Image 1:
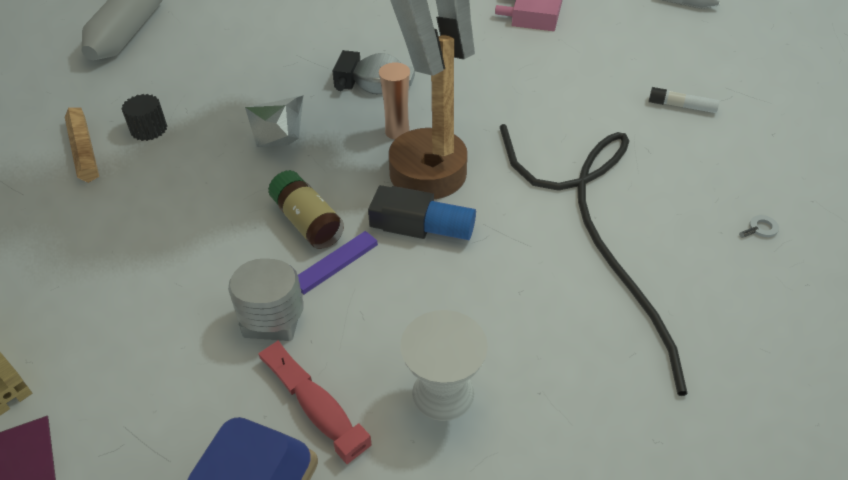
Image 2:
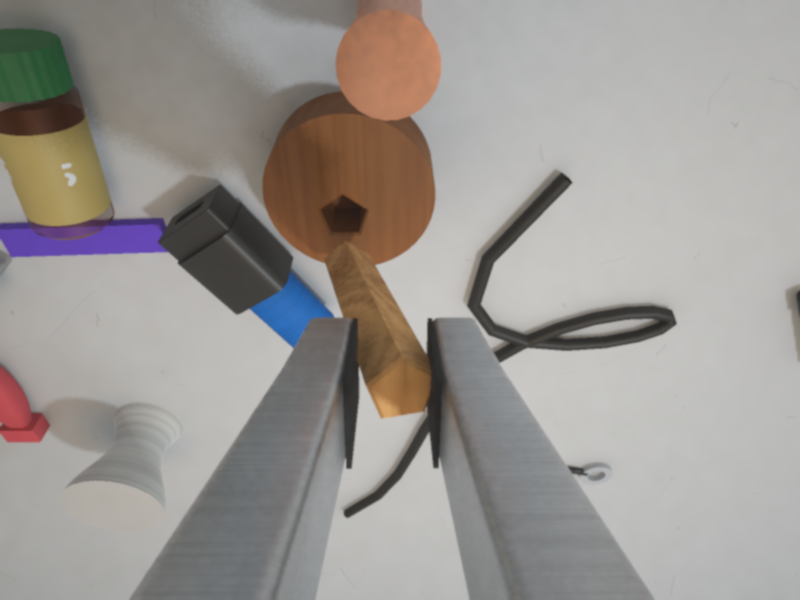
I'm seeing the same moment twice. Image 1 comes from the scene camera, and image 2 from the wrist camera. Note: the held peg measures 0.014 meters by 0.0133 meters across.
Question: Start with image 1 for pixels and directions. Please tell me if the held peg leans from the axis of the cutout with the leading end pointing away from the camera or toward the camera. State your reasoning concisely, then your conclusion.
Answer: If it were straight, the held peg would be seen about 49° from end-on
It's seen about 70° from end-on
Its back end leans 70 - 49 = 21° away from the camera, so its leading end points toward the camera
Final answer: Toward
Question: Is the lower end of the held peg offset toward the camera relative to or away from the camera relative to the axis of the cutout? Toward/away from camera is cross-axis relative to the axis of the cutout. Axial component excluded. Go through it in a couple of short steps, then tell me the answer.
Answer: Image 1: leading end at (443, 152), cutout at (431, 159)
Image 2: leading end at (346, 262), cutout at (343, 217)
Let g be the gap along the axis, d the offset away from image 1's camera, and s the offset to the right in image 1
s ≈ 7.2 mm
In image 1 it looks 4.0 mm out along the axis: 0.75 g + 0.66 d - 0.01 s = 4.0
In image 2 it looks 13.7 mm out along the axis: 0.53 g - 0.72 d + 0.45 s = 13.7
Solving: g = 11.1 mm, d = -6.4 mm
Final answer: Toward
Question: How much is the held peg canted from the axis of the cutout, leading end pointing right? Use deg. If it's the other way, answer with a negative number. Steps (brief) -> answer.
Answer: Leading end at (443, 152)
50 mm back along its center line: (442, 75)
If it were straight, that would be at (443, 88)
The difference has a component of 1.2 px left
At about 1.66 px/mm, that's 1.2 / 1.66 = 0.7 mm
Its back end leans asin(0.7 / 50) = 1° that way, so its leading end points right
Final answer: 1
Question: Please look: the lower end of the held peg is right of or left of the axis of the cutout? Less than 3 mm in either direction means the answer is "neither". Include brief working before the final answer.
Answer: Leading end at (443, 152), cutout at (431, 159)
Gap along the axis ≈ 11.1 mm
Pushed straight in, it lands at (442, 165)
Its miss has a component of 10.9 px right
Scale that way ≈ 1.52 px/mm
Offset = 10.9 / 1.52 = 7.2 mm
Final answer: Right
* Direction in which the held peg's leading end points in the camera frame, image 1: [0.02, 0.89, 0.45]
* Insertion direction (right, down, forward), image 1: [0.01, 0.68, 0.73]
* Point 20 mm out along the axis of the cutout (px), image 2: (339, 253)
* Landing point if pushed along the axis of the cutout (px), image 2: (348, 242)
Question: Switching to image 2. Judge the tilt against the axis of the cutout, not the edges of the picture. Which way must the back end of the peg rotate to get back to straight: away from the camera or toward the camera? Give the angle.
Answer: Away from the camera, 18°
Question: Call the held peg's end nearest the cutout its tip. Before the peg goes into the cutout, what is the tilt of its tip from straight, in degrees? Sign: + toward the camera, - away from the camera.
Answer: -18°
